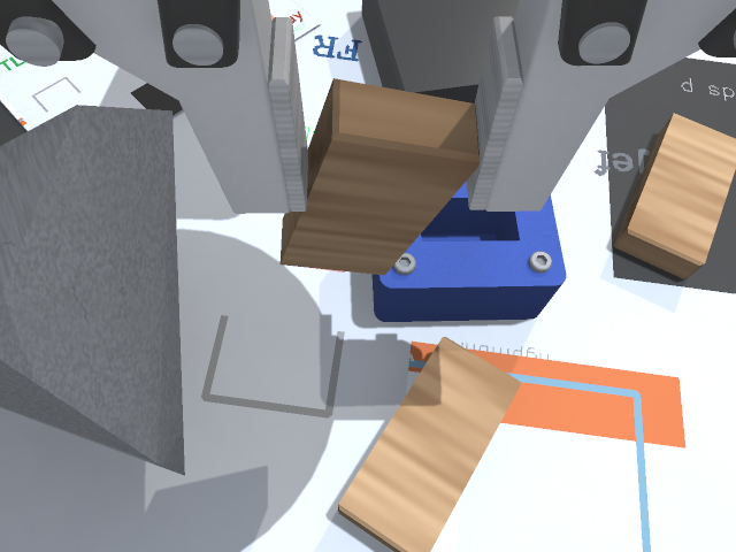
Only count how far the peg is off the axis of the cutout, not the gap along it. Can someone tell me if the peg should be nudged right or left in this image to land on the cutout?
It should be nudged right.

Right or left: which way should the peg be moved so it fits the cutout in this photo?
right

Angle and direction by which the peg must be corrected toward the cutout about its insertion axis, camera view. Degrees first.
1.6° counterclockwise

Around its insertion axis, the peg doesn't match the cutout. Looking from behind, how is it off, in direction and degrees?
Clockwise by 1.6°

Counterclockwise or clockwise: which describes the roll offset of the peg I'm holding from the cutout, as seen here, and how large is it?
Clockwise, 1.6°.

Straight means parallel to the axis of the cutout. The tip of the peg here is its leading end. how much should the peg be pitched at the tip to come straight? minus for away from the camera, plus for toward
+2.1°

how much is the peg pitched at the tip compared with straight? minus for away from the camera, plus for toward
-2.1°

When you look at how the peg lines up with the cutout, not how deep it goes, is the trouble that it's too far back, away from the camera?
No

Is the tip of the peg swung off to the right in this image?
No.

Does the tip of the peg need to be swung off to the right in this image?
Yes.
